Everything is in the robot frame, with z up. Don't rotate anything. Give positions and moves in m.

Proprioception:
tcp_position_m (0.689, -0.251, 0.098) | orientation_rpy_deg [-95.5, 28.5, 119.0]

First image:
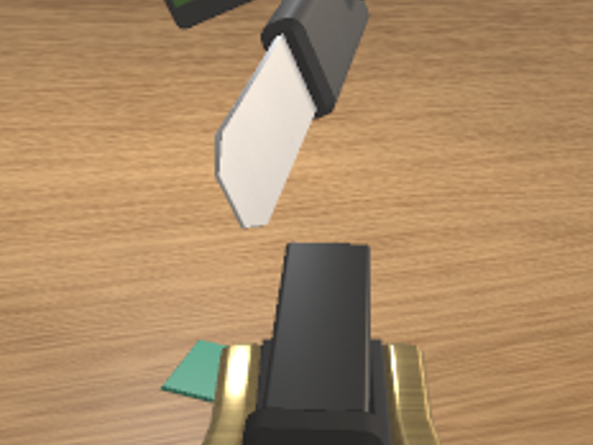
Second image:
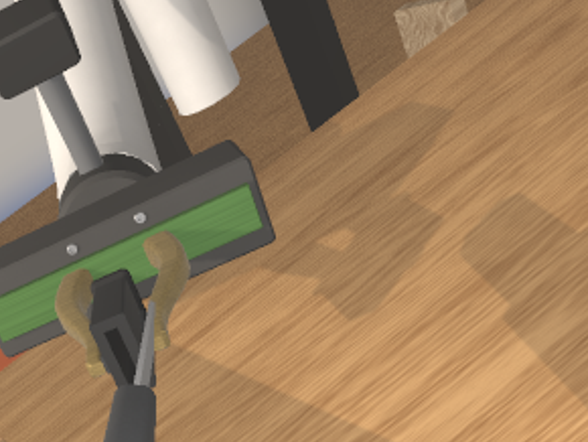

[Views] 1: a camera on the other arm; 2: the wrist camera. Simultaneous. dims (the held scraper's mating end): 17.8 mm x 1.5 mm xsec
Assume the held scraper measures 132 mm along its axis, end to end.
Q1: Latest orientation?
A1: [-95.5, 28.5, 119.0]
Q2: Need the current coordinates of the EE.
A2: (0.689, -0.251, 0.098)
